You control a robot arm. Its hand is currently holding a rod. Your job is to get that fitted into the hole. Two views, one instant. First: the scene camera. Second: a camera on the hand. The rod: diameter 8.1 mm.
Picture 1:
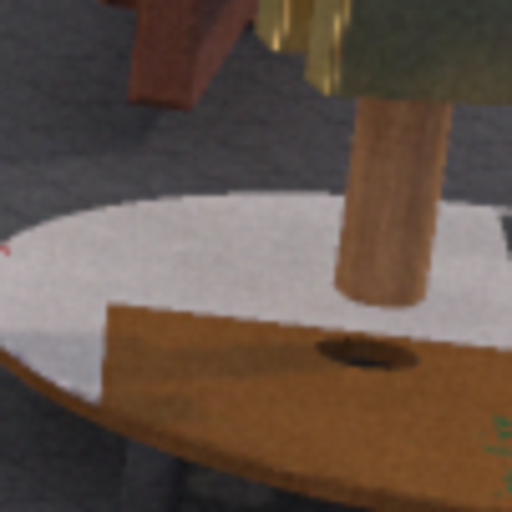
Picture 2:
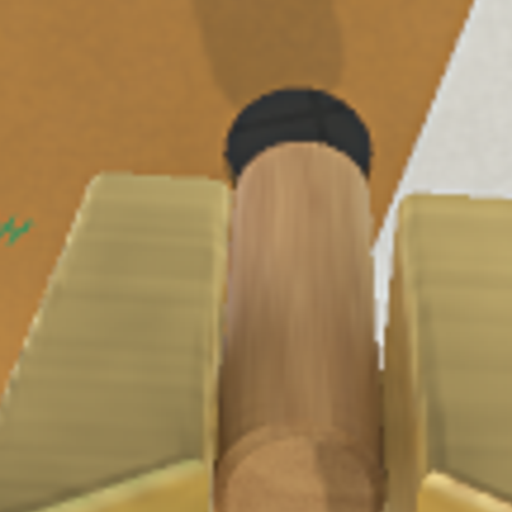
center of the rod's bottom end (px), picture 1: (378, 296)
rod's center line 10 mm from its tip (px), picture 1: (394, 185)
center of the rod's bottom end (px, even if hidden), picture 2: (302, 198)
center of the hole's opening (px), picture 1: (367, 353)
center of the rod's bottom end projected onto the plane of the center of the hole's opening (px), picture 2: (302, 161)
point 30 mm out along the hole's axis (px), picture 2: (294, 421)
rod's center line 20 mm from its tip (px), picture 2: (300, 375)
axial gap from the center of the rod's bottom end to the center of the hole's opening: 5.1 mm
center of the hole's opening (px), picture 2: (298, 156)
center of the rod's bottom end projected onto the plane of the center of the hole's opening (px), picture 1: (370, 352)

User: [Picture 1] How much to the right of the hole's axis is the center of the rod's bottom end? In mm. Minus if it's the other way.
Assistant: 0.2

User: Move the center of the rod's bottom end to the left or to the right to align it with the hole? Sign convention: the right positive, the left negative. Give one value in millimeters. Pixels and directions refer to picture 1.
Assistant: -0.2
